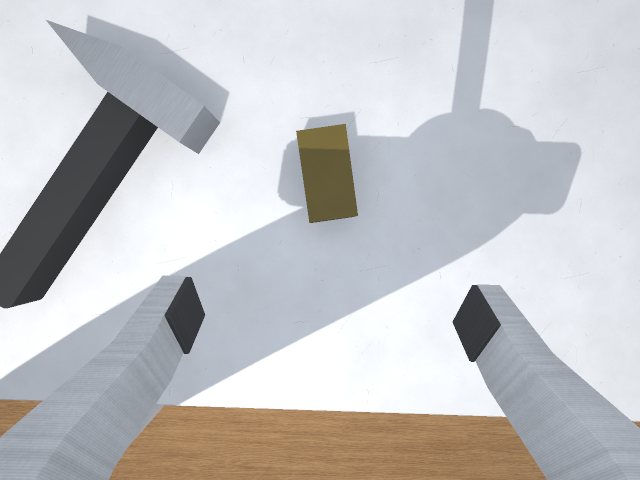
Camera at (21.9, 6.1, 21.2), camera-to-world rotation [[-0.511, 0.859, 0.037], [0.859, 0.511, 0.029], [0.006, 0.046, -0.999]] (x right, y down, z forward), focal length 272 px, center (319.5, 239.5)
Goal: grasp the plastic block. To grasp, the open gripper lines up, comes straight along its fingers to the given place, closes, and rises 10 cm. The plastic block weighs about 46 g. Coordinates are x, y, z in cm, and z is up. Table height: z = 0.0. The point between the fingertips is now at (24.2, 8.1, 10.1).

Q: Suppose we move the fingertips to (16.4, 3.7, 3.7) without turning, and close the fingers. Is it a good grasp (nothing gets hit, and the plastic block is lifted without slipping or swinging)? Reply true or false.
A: false

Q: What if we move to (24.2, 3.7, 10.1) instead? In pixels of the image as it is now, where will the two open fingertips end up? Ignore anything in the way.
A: (107, 243) and (372, 251)

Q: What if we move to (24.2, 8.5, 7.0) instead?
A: (232, 286) and (437, 291)

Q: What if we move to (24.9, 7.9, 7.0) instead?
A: (216, 291) and (419, 297)

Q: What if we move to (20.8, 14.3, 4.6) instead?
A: (355, 277) and (529, 282)

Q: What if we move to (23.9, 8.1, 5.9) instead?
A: (235, 272) and (424, 278)

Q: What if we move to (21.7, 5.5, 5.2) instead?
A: (219, 216) and (402, 222)

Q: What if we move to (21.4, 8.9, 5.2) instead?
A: (272, 242) and (454, 247)

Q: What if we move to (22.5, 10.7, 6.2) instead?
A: (286, 275) and (479, 281)
